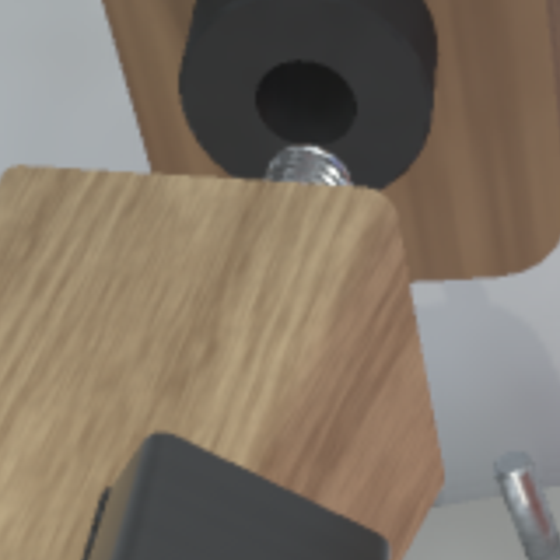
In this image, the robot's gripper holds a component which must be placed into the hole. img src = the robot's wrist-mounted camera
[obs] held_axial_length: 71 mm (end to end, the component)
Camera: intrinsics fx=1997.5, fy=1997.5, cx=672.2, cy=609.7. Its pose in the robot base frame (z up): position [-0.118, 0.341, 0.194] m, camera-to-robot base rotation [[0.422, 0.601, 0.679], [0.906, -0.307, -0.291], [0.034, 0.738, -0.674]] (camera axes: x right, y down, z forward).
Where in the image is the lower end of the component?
(312, 178)
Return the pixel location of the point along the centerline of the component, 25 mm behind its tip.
(196, 415)
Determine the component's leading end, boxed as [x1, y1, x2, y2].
[272, 143, 352, 211]
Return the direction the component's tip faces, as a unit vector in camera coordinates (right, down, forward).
[0.17, -0.73, 0.66]
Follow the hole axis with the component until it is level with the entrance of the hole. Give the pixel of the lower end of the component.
(323, 103)
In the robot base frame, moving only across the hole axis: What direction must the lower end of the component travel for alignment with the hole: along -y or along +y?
-y
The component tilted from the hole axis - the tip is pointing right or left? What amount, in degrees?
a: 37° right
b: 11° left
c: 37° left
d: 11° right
d
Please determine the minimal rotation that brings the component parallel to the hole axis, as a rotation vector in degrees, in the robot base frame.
[-11, 4, 0]
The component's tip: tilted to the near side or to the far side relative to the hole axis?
near side
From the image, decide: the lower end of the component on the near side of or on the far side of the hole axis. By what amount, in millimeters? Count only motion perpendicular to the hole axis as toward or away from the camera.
near side, 0.4 mm
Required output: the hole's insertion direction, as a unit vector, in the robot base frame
[0.00, 0.00, -1.00]
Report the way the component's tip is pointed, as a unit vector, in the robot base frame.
[0.08, 0.19, -0.98]
